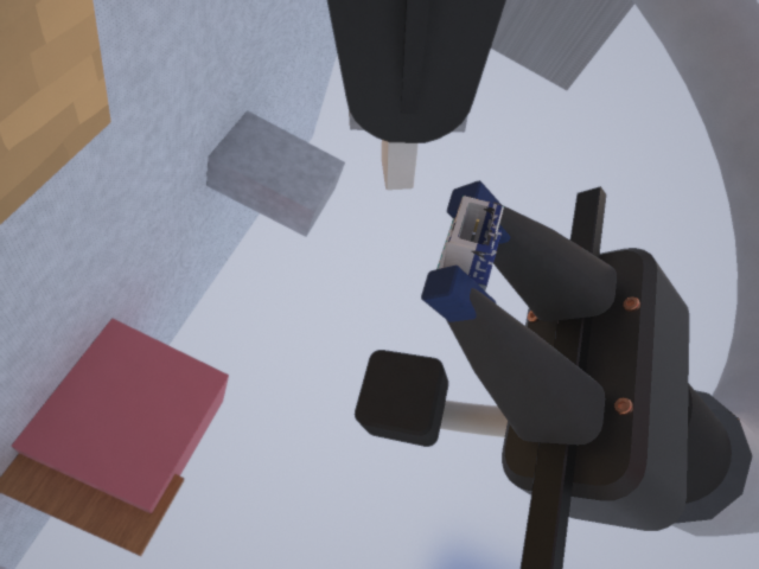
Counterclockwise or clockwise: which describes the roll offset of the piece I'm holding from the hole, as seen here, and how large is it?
Counterclockwise, 24°.
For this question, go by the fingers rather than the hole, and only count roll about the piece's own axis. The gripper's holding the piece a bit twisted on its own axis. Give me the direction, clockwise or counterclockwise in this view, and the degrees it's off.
Counterclockwise, 7°
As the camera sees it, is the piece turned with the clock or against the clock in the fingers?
against
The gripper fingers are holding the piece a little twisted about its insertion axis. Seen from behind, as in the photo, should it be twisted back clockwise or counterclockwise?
Clockwise
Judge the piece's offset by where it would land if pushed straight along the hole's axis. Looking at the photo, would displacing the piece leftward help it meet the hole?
No
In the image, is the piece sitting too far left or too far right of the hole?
Left
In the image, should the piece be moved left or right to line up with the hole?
Right
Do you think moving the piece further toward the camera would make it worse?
No
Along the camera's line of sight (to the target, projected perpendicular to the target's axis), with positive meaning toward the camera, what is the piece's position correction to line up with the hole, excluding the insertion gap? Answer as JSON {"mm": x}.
{"mm": 6.7}
